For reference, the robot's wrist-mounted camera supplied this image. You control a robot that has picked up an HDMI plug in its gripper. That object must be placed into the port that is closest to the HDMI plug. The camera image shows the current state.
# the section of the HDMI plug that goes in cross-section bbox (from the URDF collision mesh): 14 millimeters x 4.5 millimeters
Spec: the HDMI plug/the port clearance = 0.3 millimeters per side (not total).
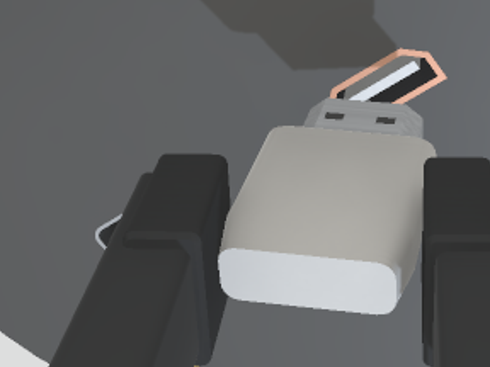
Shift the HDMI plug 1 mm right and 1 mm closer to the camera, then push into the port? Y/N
No. Tilt the HDMI plug's tail end 5.3 degrees right and 4.9 degrees closer to the camera, pivoting on its leading end. Turn it 34.6 degrees counterclockwise, as seen from its tail end. Then make that move, and guide it straight in.
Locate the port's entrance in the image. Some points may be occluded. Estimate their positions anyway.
(380, 88)
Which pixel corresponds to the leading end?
(367, 115)
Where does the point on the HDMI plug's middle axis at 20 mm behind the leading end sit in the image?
(331, 213)
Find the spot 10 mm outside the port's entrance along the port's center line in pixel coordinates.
(374, 125)
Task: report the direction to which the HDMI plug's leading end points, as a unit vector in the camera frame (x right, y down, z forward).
[0.13, -0.51, 0.85]
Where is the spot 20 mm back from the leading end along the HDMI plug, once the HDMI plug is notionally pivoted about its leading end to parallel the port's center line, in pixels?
(351, 203)
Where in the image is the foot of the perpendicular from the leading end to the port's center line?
(376, 113)
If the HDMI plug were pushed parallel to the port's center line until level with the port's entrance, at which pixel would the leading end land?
(371, 90)
